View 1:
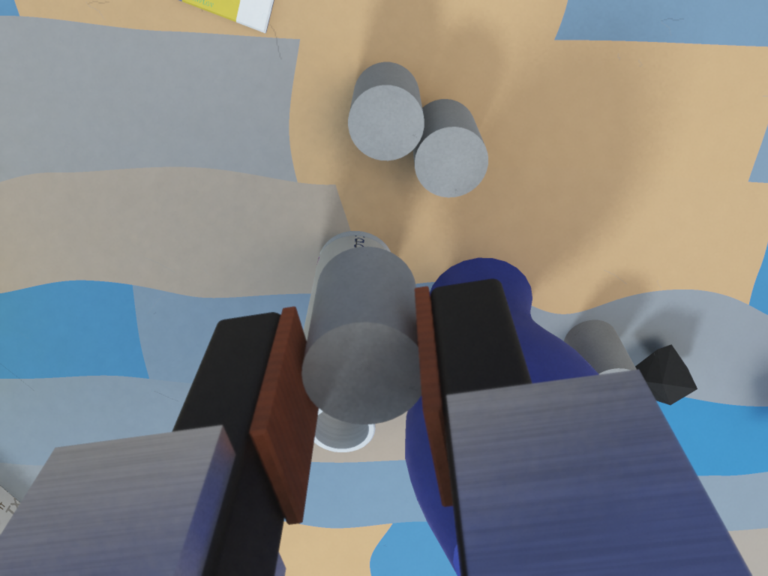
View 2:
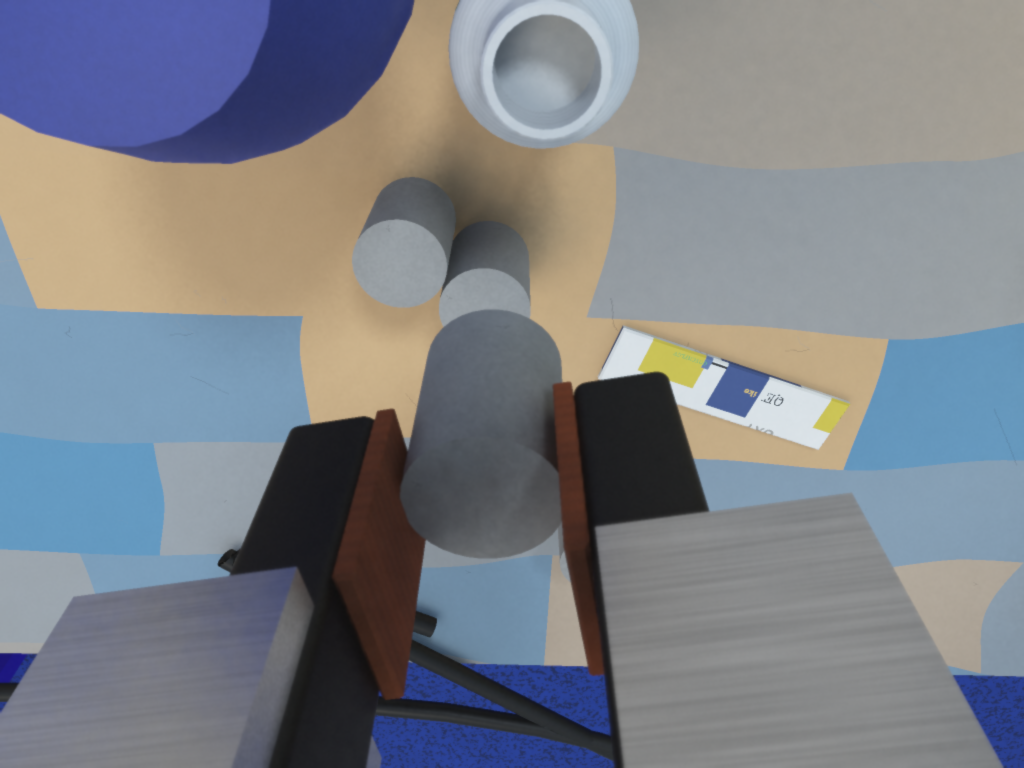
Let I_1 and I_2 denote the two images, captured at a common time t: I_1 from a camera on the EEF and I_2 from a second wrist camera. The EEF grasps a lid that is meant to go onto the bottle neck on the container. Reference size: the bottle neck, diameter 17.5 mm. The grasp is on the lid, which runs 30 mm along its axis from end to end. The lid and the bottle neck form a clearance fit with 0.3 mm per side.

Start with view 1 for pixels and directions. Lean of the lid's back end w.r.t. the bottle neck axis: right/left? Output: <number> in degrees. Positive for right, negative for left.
+0.9

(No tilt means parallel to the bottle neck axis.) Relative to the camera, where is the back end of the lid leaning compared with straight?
Toward the camera

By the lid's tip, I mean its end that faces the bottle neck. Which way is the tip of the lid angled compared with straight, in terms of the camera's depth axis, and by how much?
Away from the camera, 4.0°

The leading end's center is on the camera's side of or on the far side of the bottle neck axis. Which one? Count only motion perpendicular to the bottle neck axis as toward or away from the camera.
Camera's side
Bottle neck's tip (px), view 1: (340, 428)
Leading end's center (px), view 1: (366, 291)
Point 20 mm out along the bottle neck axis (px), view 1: (334, 493)
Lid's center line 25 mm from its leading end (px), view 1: (365, 359)
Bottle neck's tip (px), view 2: (546, 74)
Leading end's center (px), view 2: (494, 366)
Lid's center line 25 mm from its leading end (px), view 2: (485, 474)
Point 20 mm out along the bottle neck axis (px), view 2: (552, 110)
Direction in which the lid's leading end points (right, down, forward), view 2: [0.03, -0.58, 0.81]
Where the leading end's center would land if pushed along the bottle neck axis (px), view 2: (494, 357)
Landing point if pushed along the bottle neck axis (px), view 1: (367, 284)

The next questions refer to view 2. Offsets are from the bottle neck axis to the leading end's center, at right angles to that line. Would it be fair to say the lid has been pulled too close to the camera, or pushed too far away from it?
pushed

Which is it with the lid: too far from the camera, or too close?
Too far from the camera, 43 mm.
